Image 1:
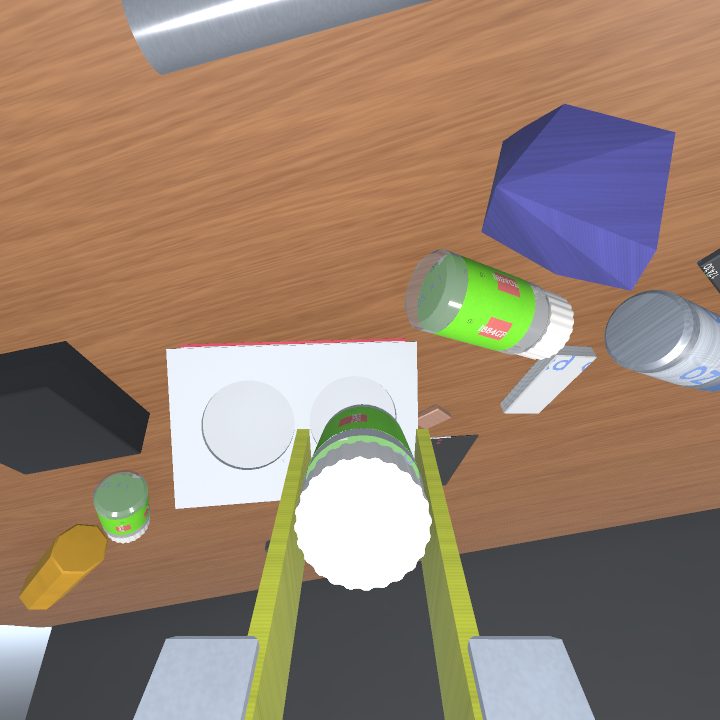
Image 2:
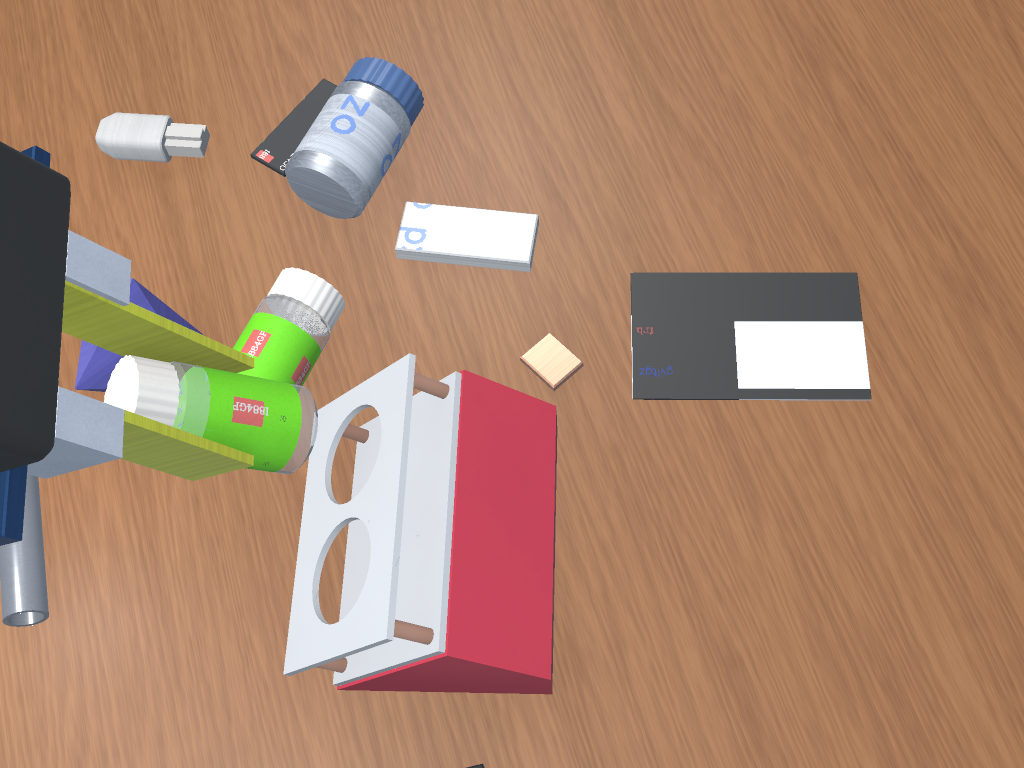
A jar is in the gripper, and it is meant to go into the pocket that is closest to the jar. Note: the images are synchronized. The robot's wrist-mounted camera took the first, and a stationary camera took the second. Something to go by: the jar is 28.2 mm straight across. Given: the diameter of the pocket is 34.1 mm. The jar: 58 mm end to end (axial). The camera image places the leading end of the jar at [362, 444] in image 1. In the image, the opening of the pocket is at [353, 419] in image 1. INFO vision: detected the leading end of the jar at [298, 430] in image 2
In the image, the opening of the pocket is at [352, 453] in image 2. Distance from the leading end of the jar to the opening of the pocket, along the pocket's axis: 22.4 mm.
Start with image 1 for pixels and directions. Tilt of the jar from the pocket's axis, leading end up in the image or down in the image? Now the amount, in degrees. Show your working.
Leading end at [362, 444]
50 mm back along its center line: [362, 506]
If it were straight, that would be at [397, 507]
The difference has a component of 1.1 px up in the image
At about 4.54 px/mm, that's 1.1 / 4.54 = 0.2 mm
Its tail end leans asin(0.2 / 50) = 0° that way
=> 0°
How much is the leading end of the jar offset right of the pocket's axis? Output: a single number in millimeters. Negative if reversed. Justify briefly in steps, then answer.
Leading end at [362, 444], pocket at [353, 419]
Gap along the axis ≈ 22.4 mm
Pushed straight in, it lands at [354, 429]
Its miss has a component of 0.3 px right
Scale that way ≈ 2.55 px/mm
Offset = 0.3 / 2.55 = 0.1 mm
=> 0.1
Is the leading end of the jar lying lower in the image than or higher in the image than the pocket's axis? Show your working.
Leading end at [362, 444], pocket at [353, 419]
Gap along the axis ≈ 22.4 mm
Pushed straight in, it lands at [354, 429]
Its miss has a component of 9.7 px down in the image
Scale that way ≈ 2.54 px/mm
Offset = 9.7 / 2.54 = 3.8 mm
=> Lower
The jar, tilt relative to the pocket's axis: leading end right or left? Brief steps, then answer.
Leading end at [362, 444]
50 mm back along its center line: [362, 506]
If it were straight, that would be at [397, 507]
The difference has a component of 33.8 px left
At about 4.59 px/mm, that's 33.8 / 4.59 = 7.4 mm
Its tail end leans asin(7.4 / 50) = 9° that way, so its leading end points right
=> Right
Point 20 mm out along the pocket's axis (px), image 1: [361, 431]
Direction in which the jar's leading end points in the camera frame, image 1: [0.01, -0.06, 1.00]
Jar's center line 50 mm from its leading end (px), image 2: [147, 405]
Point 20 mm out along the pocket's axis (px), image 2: [299, 436]
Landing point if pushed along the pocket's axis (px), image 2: [358, 450]
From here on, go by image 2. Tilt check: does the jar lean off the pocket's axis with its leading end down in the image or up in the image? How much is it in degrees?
Up, 8°
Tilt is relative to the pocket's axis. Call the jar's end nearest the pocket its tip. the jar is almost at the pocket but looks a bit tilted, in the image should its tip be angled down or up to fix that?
its tip should be angled down.
